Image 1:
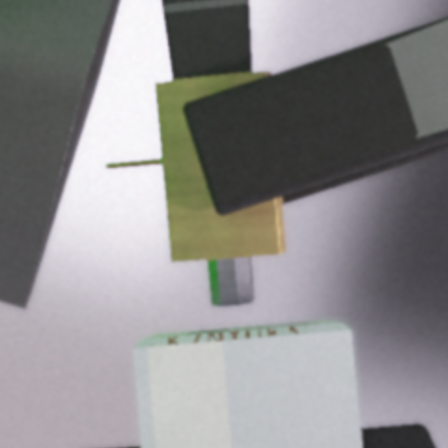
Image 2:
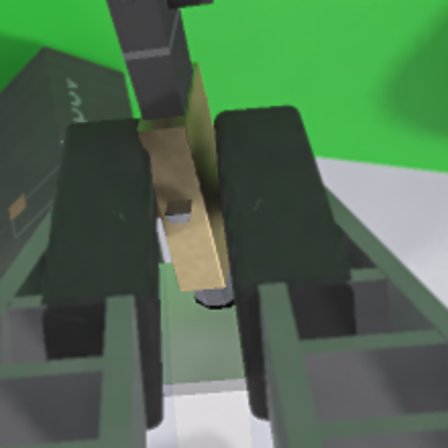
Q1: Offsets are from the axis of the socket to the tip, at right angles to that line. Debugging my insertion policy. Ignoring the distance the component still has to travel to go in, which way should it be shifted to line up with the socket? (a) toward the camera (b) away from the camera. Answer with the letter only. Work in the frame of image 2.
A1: b
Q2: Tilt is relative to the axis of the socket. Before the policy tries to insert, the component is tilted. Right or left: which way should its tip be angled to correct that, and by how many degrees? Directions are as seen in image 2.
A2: Left, 8 degrees
